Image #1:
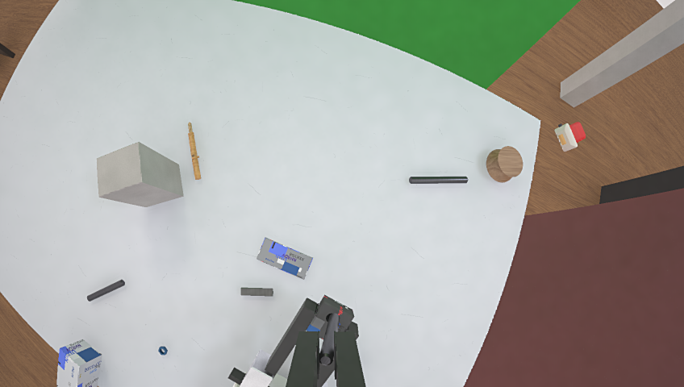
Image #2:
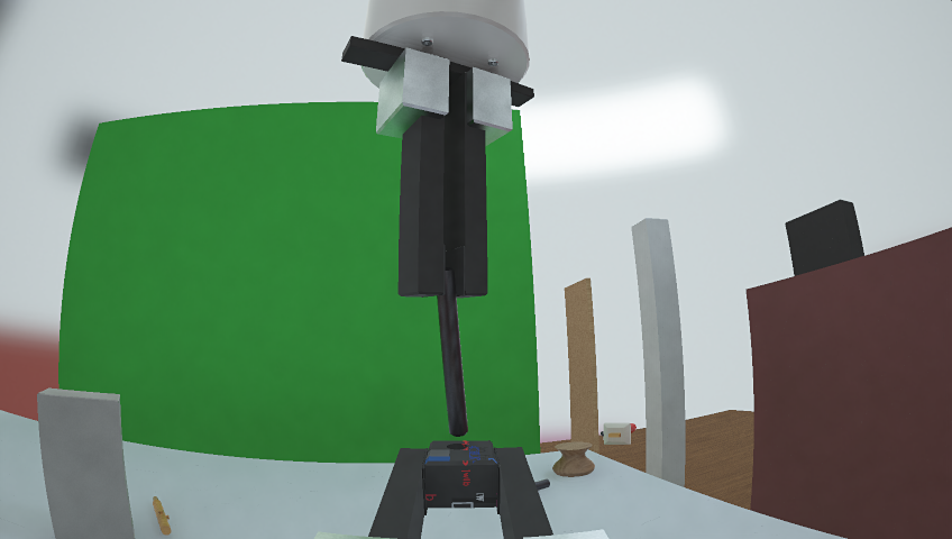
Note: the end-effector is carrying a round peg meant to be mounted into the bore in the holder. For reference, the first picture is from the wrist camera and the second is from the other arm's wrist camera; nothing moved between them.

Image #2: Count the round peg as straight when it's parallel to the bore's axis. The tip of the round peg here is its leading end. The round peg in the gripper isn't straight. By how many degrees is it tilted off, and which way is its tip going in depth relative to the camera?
3°, tip away from the camera

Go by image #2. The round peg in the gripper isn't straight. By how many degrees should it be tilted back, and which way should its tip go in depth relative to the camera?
3°, tip toward the camera

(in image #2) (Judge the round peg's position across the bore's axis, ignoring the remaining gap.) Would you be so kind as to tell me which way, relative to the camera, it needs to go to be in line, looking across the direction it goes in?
Toward the camera

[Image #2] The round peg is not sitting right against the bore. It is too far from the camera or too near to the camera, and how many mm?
Too far from the camera, by 3.3 mm.

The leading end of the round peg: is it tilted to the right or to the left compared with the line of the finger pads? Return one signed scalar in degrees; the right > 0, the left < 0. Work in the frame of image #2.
5

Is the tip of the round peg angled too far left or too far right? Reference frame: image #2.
Too far right

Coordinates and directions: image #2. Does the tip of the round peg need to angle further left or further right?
Further left

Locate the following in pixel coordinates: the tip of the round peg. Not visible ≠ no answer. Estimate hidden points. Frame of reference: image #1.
(334, 317)

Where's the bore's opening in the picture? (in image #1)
(331, 318)

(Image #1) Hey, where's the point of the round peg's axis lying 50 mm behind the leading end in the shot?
(328, 345)

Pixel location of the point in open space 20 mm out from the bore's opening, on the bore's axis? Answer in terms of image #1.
(331, 328)

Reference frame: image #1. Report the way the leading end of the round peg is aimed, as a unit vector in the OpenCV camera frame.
[0.05, 0.05, 1.00]

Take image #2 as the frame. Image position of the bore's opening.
(457, 446)

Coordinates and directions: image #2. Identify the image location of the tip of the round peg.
(459, 434)

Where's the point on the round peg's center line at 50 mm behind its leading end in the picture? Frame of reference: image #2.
(448, 317)

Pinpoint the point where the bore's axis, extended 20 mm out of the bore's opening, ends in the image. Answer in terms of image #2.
(456, 400)

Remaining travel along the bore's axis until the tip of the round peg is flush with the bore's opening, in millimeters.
4.3 mm

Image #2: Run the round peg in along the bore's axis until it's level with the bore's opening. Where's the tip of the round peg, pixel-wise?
(459, 444)

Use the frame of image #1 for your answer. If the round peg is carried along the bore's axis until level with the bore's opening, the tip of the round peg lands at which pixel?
(334, 315)

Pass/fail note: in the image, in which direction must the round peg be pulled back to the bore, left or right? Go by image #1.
Left
